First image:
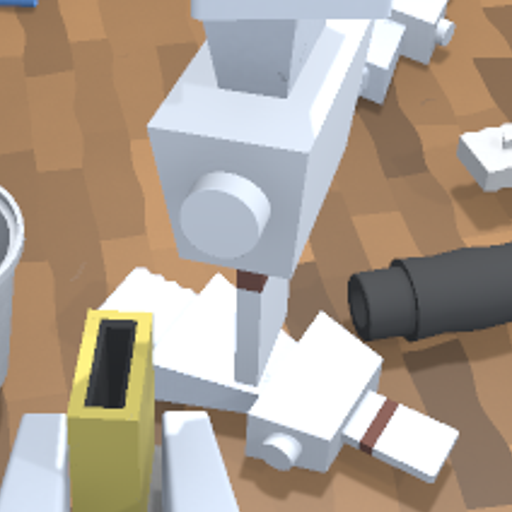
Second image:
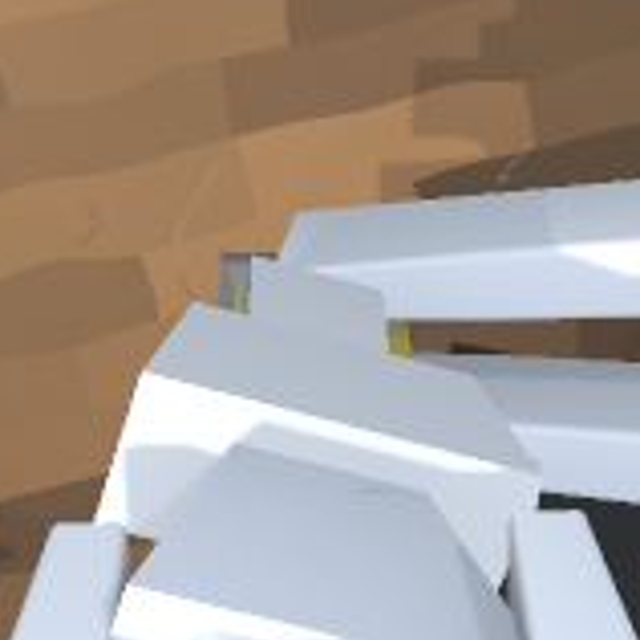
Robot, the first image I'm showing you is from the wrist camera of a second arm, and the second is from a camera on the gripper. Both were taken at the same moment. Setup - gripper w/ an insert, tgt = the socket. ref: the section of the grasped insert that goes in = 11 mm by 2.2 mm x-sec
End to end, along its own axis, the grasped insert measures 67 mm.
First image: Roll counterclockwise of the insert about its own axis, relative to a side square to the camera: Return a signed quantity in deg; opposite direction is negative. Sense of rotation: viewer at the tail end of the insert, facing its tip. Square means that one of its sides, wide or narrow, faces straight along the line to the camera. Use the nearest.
-13
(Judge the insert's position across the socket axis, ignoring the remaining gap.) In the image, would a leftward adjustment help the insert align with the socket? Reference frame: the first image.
Yes
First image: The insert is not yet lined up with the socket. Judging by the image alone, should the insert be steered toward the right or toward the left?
Toward the left
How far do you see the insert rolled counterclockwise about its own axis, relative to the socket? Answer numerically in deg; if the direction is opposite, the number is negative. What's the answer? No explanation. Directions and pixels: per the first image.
-14
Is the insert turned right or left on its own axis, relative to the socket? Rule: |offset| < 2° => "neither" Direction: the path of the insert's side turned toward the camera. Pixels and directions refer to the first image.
left
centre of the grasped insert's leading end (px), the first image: (261, 348)
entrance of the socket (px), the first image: (111, 361)
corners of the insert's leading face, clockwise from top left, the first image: (264, 313), (285, 317), (257, 387), (235, 382)
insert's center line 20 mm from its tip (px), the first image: (269, 169)
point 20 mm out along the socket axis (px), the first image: (104, 185)
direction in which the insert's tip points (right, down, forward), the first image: [0.02, 0.84, 0.54]
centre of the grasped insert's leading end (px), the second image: (313, 283)
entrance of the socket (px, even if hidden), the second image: (321, 427)
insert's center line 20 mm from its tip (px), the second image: (316, 414)
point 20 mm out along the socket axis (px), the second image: (325, 569)
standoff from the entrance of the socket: 1 mm
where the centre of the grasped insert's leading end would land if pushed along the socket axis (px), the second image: (313, 276)
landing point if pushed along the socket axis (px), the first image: (260, 359)
